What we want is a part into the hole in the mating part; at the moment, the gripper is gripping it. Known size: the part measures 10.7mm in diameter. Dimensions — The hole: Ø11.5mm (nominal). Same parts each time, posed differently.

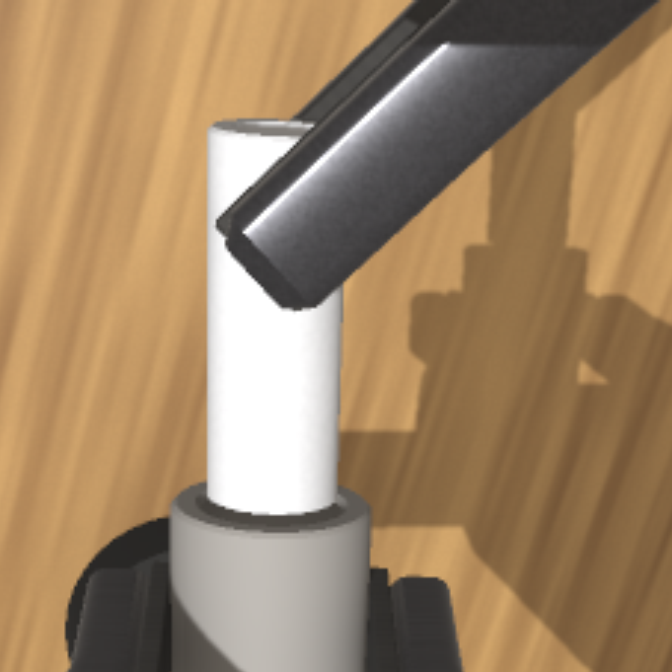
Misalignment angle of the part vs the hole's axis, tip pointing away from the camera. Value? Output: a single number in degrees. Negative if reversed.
0.0
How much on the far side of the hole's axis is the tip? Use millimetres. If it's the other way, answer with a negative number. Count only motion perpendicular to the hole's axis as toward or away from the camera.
0.0

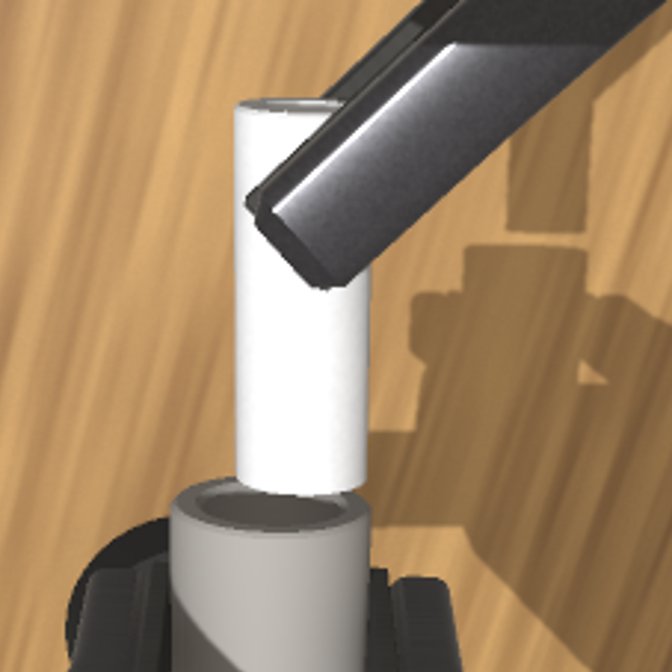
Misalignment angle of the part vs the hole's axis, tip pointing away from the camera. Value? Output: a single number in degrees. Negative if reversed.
0.0

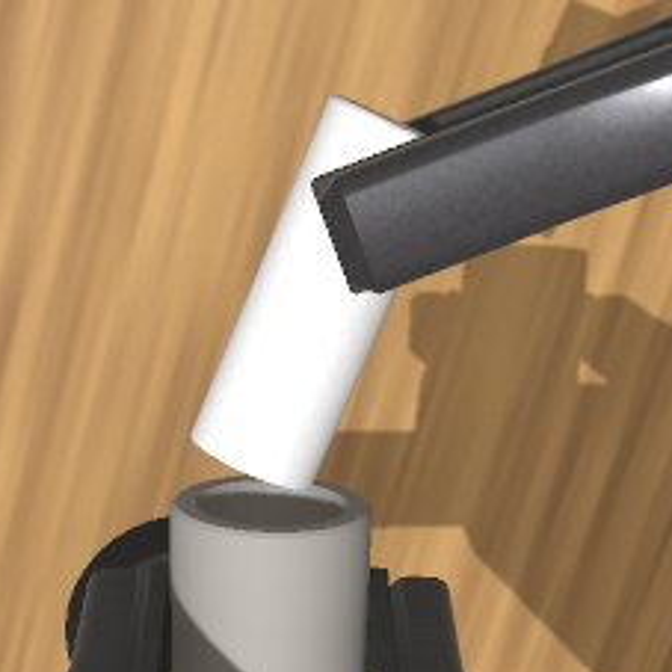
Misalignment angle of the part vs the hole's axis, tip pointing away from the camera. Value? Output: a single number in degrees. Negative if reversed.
-3.4
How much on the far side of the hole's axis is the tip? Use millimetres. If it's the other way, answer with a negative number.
0.8
